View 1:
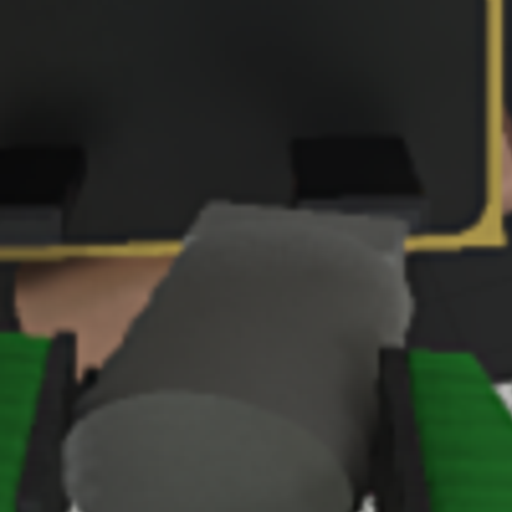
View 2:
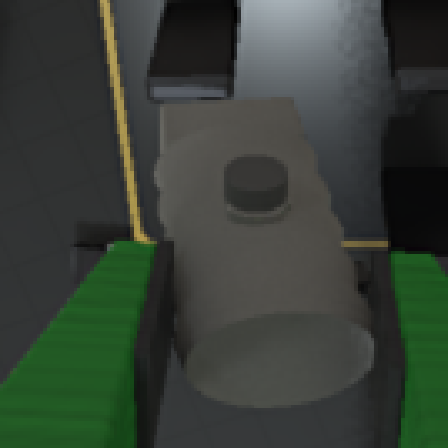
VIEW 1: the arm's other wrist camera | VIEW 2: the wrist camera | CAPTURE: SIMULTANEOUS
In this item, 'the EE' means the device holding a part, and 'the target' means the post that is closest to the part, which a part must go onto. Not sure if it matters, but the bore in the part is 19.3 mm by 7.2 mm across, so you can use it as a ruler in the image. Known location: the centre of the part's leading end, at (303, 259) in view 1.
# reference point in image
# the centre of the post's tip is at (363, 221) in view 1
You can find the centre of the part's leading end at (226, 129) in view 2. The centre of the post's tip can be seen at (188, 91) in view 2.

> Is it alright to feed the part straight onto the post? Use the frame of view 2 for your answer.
No. Tilt the part's rear end 10 deg to the left and 3 deg away from the viewer, pivoting on its leading end. Twist it 4 deg anticlockwise, as seen from its rear end. Shift the part 0.8 cm to the left and 0.2 cm away from the viewer. Then guide it straight on.
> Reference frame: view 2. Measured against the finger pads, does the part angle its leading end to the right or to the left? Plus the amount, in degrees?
left, 10 deg
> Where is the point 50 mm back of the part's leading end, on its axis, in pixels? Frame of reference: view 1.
(226, 431)
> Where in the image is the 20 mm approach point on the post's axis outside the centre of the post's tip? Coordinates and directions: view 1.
(374, 270)
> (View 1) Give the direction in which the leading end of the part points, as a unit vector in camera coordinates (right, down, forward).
[0.27, -0.24, 0.93]
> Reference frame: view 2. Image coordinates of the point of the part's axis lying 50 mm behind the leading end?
(268, 307)
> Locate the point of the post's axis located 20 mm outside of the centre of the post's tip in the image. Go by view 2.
(179, 147)
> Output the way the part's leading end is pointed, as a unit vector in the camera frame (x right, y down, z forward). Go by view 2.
[-0.09, -0.49, 0.87]
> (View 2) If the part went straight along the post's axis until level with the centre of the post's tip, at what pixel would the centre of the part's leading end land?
(230, 89)
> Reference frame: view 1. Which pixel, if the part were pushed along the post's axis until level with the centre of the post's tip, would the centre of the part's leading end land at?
(299, 224)
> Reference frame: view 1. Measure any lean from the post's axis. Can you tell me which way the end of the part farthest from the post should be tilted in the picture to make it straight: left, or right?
Right
